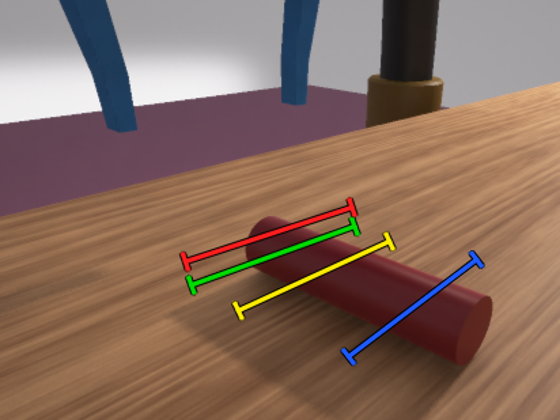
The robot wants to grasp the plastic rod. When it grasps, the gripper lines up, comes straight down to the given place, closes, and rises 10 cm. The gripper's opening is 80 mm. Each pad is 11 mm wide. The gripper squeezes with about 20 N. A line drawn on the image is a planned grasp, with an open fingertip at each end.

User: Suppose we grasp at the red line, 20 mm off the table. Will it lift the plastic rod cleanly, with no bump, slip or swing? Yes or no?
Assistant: No
